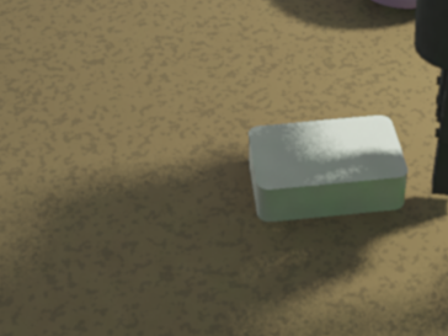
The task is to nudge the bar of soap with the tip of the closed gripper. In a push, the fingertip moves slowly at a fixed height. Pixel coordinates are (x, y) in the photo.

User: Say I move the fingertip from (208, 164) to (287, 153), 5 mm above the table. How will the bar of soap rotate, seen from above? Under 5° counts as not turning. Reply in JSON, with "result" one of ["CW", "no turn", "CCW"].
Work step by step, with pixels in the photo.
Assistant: In the photo, it goes mostly right.
The center of mass is at (325, 167). Projected to the push's height, it's at (325, 176).
The push's line passes above the center of mass.
Pushing right, above the center of mass, turns it clockwise.
Answer: {"result": "CW"}
